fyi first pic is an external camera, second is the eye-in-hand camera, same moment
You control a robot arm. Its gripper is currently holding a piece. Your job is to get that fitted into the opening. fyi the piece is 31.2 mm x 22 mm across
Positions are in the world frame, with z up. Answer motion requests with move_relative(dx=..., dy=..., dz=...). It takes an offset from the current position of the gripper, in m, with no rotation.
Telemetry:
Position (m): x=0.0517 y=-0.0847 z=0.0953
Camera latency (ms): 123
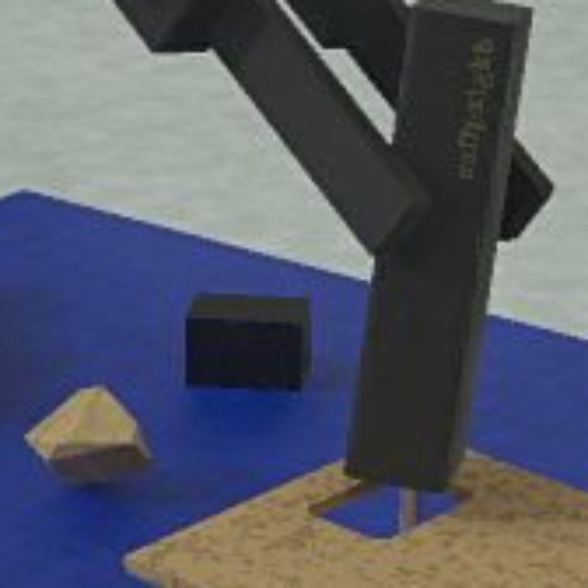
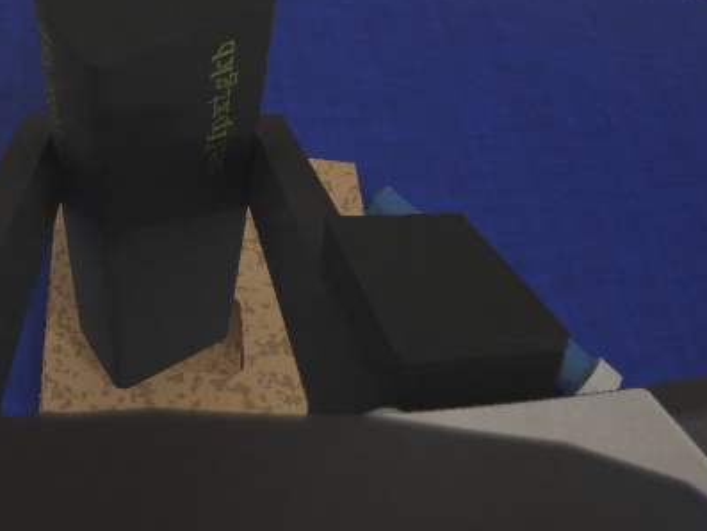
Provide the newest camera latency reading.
123 ms

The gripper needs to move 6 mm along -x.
move_relative(dx=-0.0060, dy=0.0000, dz=0.0000)
